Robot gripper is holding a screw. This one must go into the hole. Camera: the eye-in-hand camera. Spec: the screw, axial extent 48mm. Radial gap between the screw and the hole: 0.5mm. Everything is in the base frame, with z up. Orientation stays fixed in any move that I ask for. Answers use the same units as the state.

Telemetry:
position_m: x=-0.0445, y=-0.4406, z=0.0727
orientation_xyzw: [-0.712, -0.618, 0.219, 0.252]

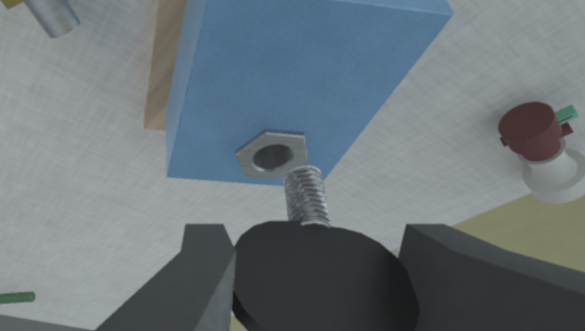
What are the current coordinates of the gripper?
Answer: x=-0.0445, y=-0.4406, z=0.0727
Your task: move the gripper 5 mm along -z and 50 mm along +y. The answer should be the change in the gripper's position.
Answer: x=0.0000, y=0.0500, z=-0.0050
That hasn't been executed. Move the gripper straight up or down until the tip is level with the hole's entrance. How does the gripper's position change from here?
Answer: x=0.0000, y=0.0000, z=-0.0114
